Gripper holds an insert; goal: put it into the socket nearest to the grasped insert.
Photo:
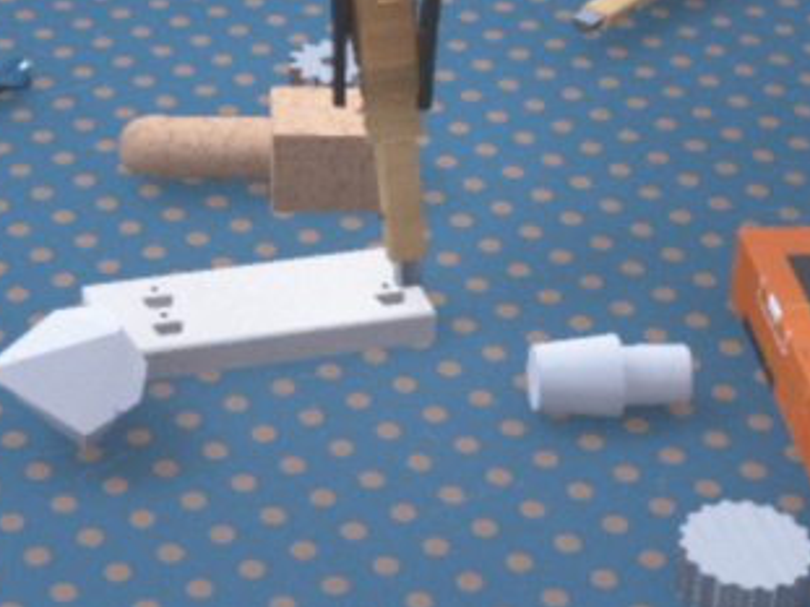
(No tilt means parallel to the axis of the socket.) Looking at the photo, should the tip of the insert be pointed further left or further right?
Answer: It should be pointed further left.
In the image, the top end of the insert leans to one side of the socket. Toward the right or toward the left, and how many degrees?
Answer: Toward the left, 8.8°
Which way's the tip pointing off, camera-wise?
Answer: Toward the camera.
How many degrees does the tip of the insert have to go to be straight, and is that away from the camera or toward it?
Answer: 18.6°, away from the camera
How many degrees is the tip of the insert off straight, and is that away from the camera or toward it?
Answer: 18.6°, toward the camera
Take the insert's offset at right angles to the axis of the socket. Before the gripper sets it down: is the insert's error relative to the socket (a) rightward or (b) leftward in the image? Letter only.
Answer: a
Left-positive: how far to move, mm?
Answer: 5 mm
